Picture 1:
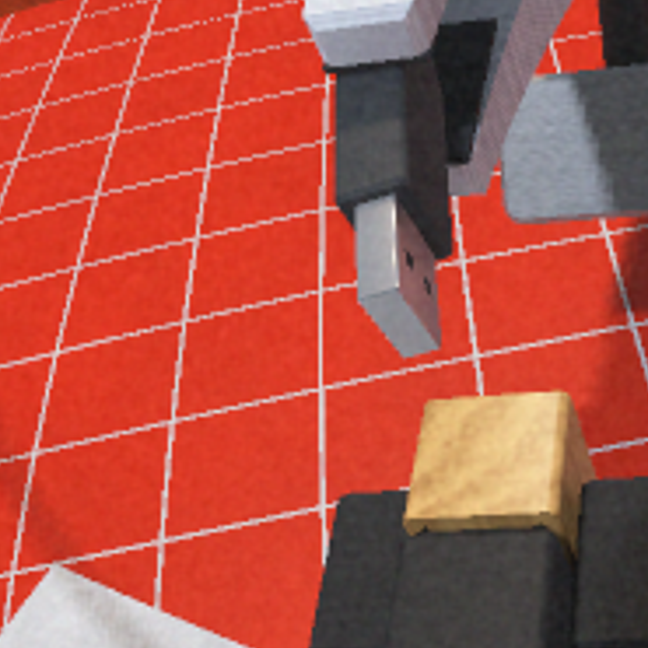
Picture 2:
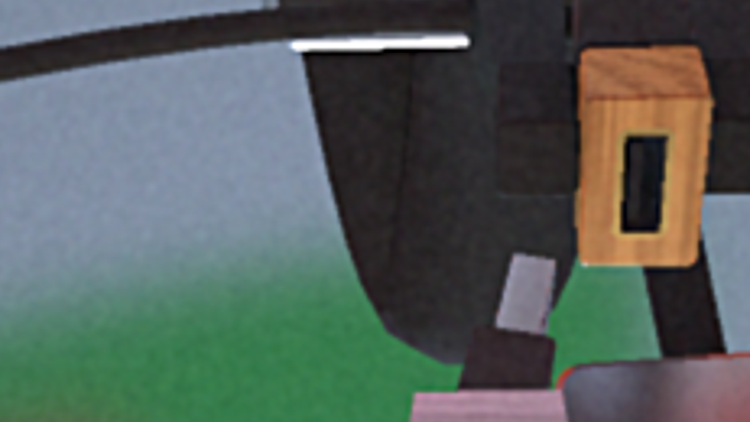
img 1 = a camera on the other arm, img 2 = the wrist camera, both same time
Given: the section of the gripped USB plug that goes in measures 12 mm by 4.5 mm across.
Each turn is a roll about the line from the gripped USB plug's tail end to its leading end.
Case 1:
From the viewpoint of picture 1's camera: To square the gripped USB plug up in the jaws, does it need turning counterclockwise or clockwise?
Clockwise
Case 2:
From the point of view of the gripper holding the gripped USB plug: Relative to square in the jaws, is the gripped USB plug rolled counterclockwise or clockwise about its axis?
Clockwise
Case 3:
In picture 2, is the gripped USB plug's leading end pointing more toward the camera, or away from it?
Away
